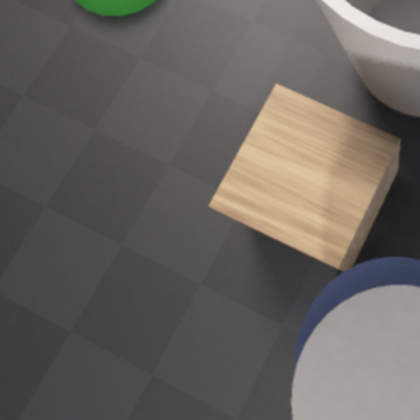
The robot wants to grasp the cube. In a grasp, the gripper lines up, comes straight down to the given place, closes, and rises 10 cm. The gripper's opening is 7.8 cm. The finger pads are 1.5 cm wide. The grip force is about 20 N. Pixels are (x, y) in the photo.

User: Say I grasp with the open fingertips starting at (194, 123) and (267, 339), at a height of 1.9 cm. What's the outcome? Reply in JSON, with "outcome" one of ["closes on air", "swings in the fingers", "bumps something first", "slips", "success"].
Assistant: {"outcome": "slips"}
